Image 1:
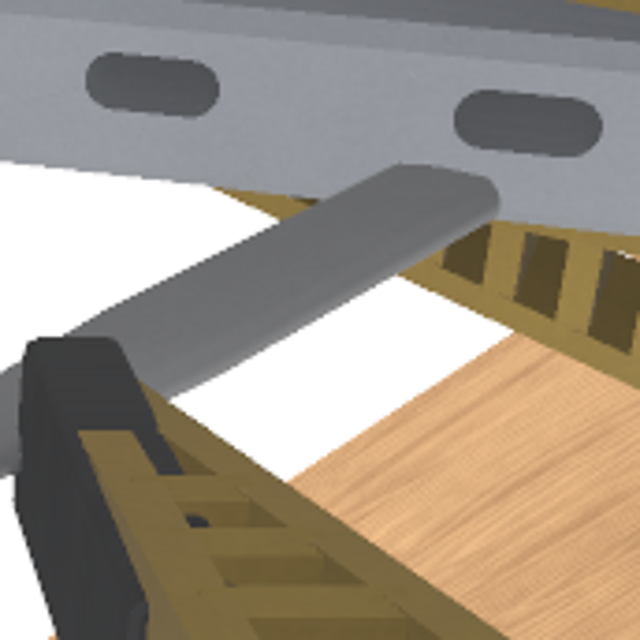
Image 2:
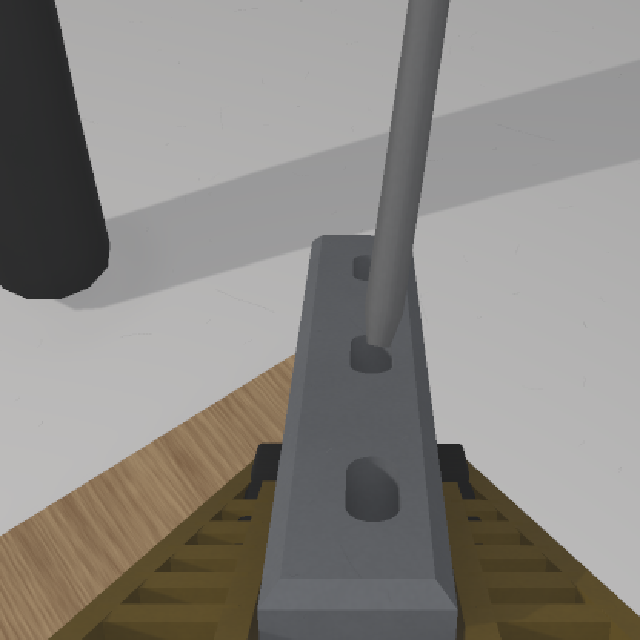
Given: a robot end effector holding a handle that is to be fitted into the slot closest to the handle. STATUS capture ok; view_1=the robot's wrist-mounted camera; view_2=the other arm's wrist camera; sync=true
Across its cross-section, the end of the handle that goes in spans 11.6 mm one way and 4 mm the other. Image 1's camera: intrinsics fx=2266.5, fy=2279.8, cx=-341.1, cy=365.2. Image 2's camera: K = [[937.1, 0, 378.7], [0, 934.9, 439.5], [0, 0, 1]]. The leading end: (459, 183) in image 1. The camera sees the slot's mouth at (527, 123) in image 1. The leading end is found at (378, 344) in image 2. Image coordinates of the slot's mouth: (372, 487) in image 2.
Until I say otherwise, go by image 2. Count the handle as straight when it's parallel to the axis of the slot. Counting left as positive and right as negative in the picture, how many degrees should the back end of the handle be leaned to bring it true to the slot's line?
8°

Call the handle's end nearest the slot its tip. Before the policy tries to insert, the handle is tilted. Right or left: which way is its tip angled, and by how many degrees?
Left, 8 degrees

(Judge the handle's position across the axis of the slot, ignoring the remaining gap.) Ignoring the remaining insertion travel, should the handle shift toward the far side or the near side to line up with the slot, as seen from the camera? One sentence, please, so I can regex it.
It should shift toward the near side.

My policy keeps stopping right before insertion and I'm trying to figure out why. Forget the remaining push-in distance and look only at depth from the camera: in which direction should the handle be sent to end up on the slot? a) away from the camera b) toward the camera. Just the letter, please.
b

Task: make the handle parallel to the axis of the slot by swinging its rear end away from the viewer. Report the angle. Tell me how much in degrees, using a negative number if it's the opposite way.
-22
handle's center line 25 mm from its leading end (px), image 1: (337, 248)
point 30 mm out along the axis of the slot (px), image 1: (514, 262)
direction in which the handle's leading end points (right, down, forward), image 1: [0.67, -0.28, 0.69]
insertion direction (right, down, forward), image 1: [0.34, -0.50, 0.80]
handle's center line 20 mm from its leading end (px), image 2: (403, 170)
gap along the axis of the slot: 1.6 cm
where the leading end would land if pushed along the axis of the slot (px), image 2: (376, 462)
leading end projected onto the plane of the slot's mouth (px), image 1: (469, 112)

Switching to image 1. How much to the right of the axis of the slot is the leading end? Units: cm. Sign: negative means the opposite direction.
-0.6

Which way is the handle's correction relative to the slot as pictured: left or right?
Right
